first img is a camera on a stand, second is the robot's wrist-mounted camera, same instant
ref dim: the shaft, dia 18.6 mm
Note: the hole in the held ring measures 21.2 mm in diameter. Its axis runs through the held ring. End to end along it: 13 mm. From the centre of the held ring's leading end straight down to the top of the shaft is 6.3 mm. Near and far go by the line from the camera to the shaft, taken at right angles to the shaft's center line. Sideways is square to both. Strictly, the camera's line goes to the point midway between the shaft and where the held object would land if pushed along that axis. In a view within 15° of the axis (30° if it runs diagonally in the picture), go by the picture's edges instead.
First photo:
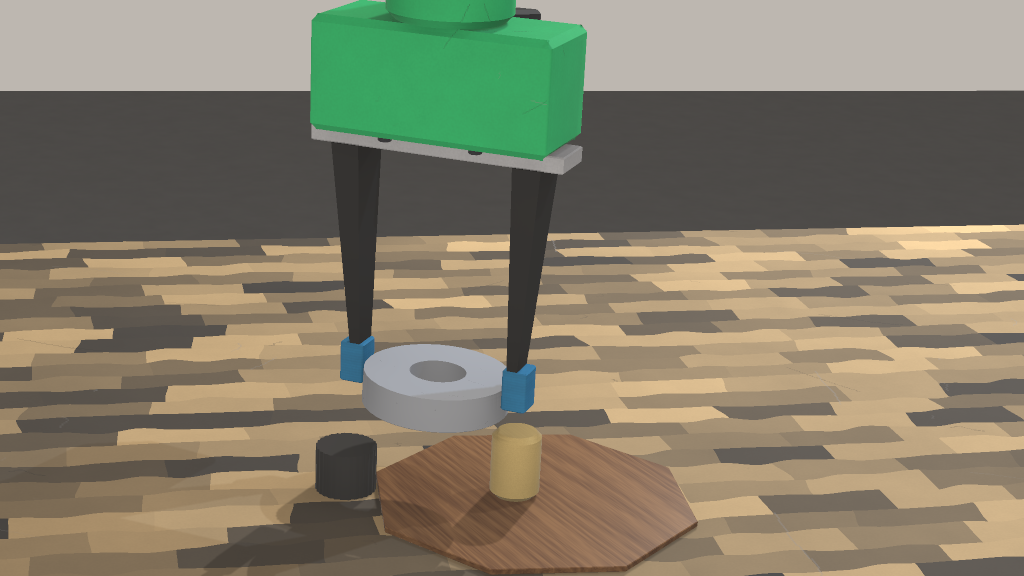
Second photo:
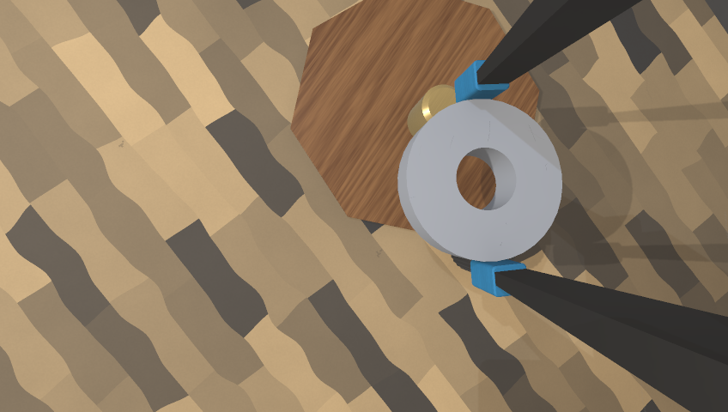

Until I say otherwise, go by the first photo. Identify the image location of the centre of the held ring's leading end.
(435, 403)
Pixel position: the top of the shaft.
(517, 430)
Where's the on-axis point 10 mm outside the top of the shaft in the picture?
(518, 405)
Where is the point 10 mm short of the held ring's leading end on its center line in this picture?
(437, 378)
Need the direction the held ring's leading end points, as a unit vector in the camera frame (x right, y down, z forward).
[-0.09, 0.94, 0.33]
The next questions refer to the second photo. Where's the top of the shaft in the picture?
(446, 105)
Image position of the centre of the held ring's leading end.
(469, 183)
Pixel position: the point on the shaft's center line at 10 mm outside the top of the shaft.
(457, 96)
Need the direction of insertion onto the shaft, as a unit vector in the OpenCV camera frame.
[-0.12, 0.03, 0.99]
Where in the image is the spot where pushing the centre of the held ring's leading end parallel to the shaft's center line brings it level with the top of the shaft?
(461, 185)
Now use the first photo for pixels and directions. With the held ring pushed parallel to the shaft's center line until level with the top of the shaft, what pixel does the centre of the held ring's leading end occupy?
(434, 418)
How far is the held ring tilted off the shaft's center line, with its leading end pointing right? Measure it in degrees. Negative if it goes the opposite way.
-2
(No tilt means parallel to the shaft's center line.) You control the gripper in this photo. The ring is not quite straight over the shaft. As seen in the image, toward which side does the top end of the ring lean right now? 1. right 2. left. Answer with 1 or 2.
1
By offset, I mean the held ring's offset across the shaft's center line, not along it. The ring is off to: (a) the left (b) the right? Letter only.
a
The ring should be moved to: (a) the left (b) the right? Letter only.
b
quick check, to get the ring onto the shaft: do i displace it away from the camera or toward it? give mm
toward the camera, 7.8 mm
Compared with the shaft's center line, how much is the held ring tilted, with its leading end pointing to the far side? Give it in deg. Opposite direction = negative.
0
